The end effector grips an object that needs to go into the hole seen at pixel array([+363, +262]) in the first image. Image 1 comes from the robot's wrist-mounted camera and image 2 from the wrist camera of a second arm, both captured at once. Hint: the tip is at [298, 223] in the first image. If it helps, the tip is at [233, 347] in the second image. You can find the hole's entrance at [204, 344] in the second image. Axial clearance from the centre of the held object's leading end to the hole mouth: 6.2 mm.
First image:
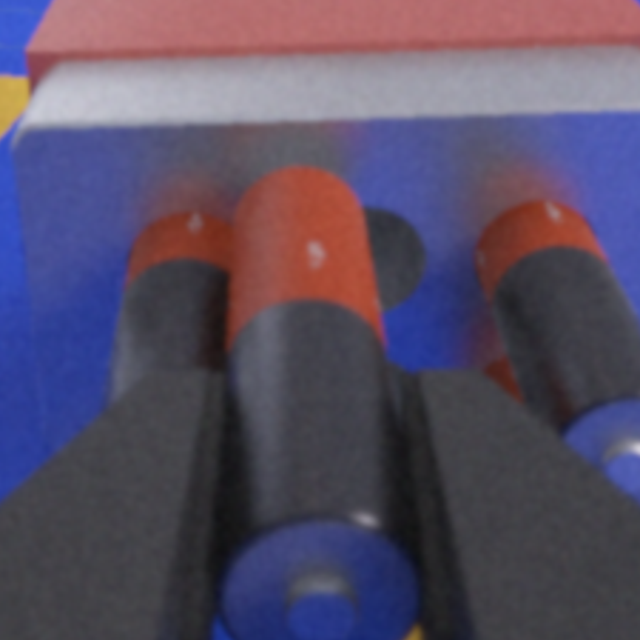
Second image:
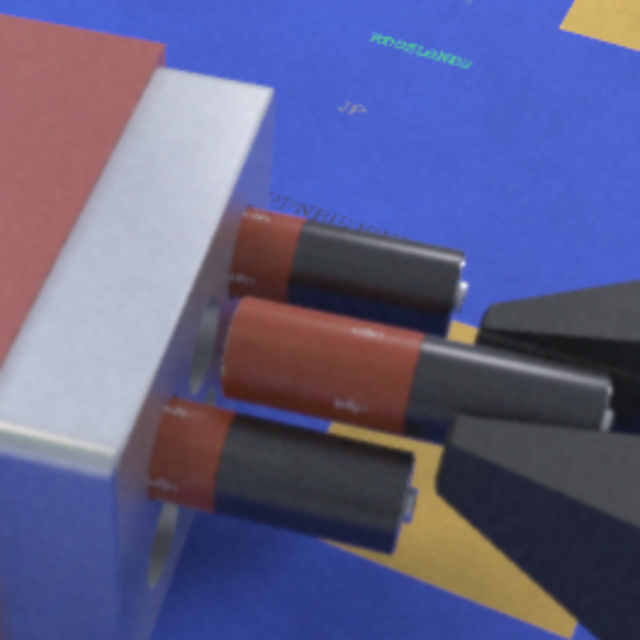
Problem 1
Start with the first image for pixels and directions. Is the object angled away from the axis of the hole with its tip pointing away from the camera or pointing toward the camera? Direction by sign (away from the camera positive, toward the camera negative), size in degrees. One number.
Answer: 1

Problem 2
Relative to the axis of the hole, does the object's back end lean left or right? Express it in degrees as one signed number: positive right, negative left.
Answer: 0

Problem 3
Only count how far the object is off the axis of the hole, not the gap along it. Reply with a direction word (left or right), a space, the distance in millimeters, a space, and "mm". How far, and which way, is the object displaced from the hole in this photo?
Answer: left 7 mm

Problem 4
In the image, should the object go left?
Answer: No

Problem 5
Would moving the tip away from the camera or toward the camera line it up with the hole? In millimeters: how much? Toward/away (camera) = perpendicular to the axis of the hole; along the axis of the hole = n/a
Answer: Away, 10 mm
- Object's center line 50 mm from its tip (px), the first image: [321, 601]
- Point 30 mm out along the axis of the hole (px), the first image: [393, 439]
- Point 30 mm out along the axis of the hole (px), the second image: [406, 388]
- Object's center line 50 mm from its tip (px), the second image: [599, 426]
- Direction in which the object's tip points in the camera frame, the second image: [-0.96, -0.21, 0.19]
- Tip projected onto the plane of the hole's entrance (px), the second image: [190, 337]
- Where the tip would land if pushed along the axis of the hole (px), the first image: [296, 196]
